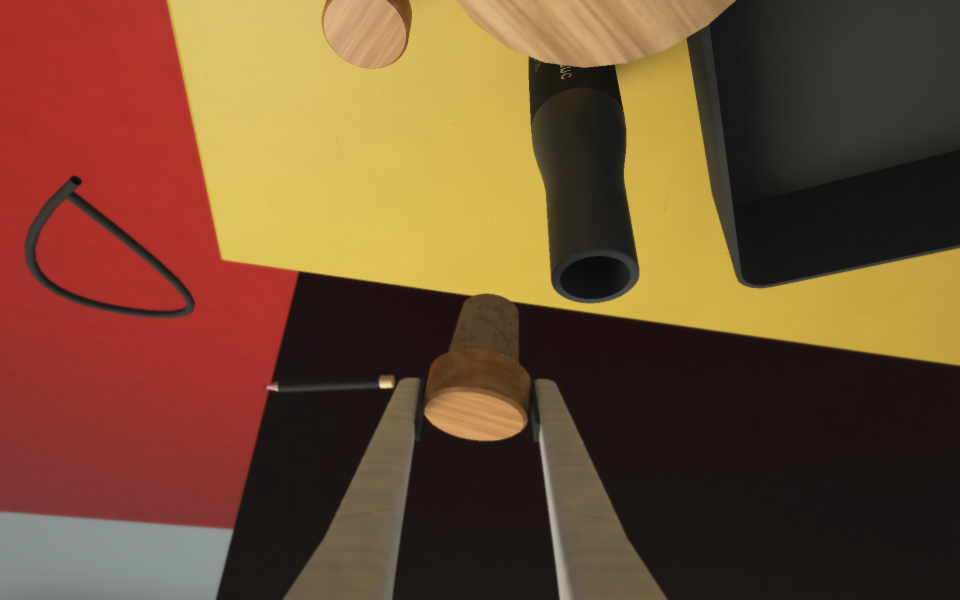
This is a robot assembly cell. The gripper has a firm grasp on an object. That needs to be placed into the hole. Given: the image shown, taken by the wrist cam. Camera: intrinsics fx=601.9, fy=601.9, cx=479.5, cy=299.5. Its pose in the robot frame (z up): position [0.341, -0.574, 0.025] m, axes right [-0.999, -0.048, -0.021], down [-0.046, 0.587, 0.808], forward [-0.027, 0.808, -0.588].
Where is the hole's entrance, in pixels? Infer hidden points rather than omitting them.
x=595, y=278

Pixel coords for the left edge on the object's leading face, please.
x=462, y=310

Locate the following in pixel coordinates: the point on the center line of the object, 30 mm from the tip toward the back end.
x=478, y=391

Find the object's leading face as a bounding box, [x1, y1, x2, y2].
[462, 293, 518, 328]

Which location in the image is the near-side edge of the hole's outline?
x=596, y=256

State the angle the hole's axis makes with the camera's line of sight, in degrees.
52.4 deg

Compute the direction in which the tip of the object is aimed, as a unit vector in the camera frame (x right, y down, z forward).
[0.13, -0.77, 0.62]

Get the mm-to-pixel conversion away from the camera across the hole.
2.0

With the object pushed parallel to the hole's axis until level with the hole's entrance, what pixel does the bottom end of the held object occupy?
x=490, y=298

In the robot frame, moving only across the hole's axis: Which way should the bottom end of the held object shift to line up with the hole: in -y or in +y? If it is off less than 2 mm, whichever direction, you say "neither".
-y

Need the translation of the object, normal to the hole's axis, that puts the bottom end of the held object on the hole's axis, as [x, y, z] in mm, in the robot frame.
[-32.1, -13.2, 0.0]

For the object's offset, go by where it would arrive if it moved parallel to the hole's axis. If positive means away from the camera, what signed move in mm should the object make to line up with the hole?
-8 mm

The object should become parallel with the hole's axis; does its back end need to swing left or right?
right

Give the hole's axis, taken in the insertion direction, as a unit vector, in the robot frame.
[0.00, 0.00, -1.00]

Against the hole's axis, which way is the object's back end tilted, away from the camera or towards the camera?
towards

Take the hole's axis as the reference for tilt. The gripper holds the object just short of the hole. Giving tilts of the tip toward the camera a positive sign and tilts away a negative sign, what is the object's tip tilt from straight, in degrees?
-3.3°

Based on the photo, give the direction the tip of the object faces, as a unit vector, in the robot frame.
[-0.11, 0.04, -0.99]
